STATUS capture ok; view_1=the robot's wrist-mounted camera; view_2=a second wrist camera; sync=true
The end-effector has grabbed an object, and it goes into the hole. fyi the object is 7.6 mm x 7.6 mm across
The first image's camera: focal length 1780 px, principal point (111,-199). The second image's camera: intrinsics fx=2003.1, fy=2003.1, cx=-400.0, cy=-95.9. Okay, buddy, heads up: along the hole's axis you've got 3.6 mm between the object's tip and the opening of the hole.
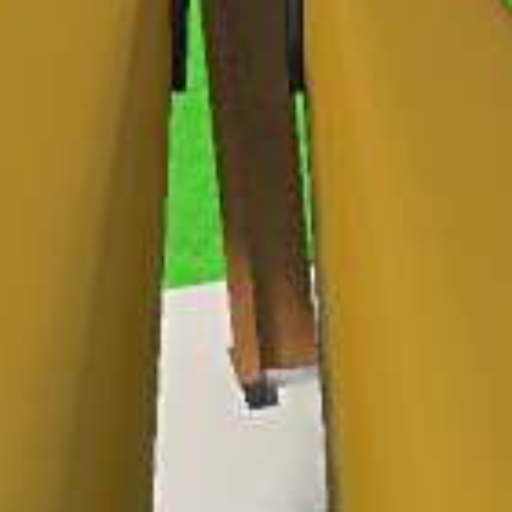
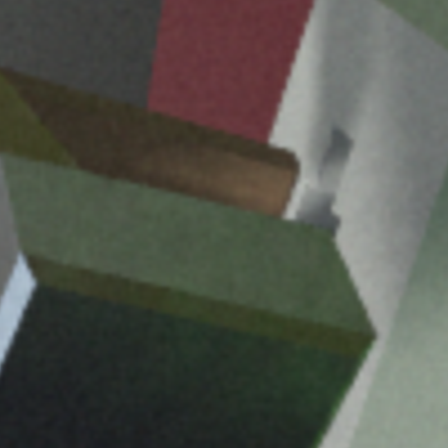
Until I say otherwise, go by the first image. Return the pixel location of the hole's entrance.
(282,369)
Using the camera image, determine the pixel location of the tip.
(277,363)
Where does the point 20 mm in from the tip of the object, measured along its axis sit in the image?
(259,163)
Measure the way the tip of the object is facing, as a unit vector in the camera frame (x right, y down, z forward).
[0.10, 0.98, 0.20]
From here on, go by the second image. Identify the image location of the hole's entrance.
(325,187)
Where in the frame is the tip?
(285,206)
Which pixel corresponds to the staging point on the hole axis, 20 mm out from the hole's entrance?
(69,123)
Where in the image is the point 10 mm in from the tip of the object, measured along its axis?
(150,166)
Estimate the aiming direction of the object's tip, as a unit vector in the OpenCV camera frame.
[0.94, 0.27, -0.21]
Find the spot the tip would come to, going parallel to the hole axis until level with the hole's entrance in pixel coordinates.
(333,217)
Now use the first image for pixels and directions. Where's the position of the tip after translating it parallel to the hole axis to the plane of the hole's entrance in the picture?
(278,394)
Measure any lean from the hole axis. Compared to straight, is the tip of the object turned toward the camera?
Yes
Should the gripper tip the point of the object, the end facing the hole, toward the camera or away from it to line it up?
Away from it
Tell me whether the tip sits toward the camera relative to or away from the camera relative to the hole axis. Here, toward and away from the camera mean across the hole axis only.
toward
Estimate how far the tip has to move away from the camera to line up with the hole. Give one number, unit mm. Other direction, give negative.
+3
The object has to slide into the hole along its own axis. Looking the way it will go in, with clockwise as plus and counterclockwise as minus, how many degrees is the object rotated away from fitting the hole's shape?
+15°
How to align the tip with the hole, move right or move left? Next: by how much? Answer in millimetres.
0 mm
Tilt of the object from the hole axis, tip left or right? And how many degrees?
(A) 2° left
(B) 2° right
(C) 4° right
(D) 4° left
C
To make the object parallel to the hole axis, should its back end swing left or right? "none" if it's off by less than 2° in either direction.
right
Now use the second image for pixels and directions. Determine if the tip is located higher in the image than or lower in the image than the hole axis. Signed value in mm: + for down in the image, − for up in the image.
+2
